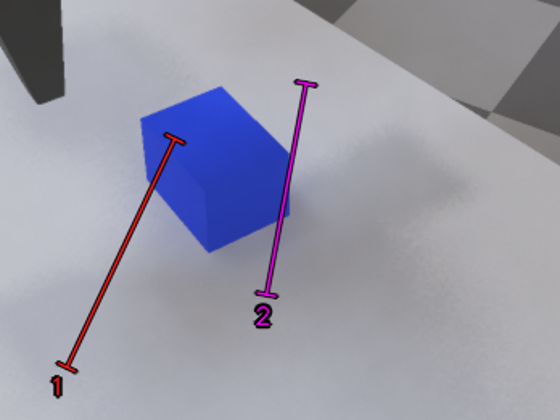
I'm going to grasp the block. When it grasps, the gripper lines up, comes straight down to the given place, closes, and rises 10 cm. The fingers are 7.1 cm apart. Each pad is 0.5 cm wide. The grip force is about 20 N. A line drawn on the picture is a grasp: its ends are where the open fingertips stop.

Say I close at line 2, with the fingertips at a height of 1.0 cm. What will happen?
It slips out as the fingers close.
